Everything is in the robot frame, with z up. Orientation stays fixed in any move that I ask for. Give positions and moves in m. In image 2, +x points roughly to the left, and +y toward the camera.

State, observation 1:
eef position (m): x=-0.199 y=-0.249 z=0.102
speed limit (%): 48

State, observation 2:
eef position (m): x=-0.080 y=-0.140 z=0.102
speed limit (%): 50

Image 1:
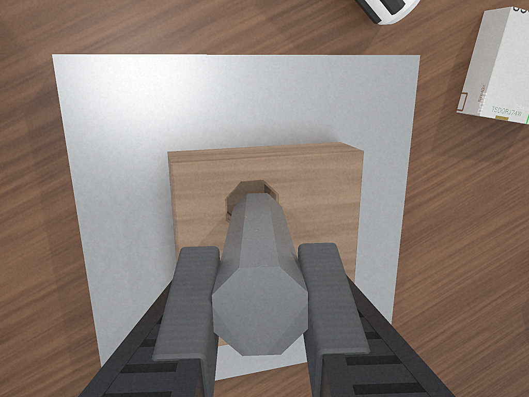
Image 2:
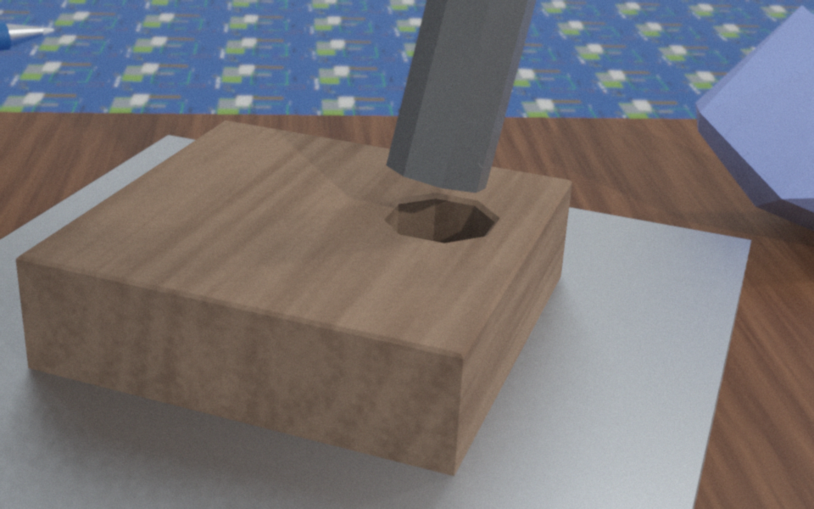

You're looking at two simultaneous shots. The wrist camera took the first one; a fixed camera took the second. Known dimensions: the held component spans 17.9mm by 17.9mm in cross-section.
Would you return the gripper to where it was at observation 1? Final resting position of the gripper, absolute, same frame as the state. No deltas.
x=-0.199 y=-0.249 z=0.102
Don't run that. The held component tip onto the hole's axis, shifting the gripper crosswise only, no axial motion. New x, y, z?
x=-0.081 y=-0.140 z=0.102
